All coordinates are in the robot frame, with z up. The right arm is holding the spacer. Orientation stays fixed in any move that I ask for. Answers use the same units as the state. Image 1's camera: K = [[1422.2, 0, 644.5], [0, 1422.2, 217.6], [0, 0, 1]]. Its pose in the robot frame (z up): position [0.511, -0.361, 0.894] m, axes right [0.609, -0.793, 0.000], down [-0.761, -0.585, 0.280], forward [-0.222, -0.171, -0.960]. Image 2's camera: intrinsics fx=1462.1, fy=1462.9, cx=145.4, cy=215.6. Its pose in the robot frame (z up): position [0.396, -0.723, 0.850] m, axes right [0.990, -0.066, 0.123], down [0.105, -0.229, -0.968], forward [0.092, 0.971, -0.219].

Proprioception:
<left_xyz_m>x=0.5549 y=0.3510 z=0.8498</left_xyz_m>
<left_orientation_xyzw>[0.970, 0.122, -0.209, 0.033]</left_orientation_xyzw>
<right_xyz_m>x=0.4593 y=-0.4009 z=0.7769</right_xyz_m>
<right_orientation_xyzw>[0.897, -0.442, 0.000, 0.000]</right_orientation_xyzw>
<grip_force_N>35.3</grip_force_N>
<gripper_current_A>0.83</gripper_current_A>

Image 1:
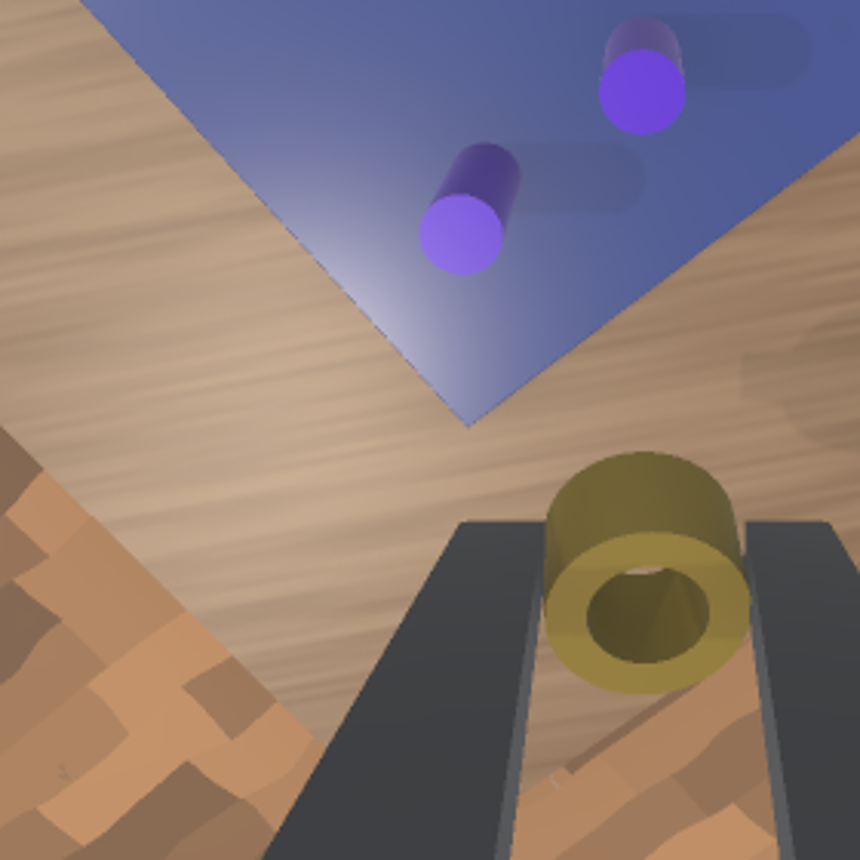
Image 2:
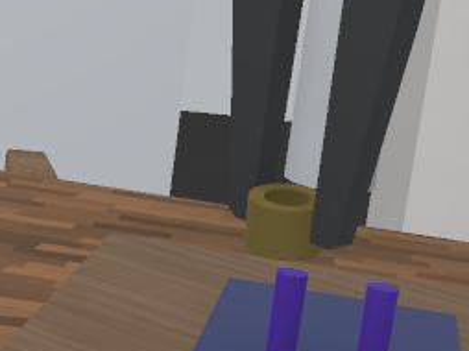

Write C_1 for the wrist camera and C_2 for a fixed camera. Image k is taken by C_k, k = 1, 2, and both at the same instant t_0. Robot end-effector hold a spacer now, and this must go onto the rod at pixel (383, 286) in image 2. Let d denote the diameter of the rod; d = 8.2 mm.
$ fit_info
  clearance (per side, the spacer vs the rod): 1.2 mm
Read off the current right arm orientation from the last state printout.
[0.897, -0.442, 0.000, 0.000]

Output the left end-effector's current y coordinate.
0.3510 m
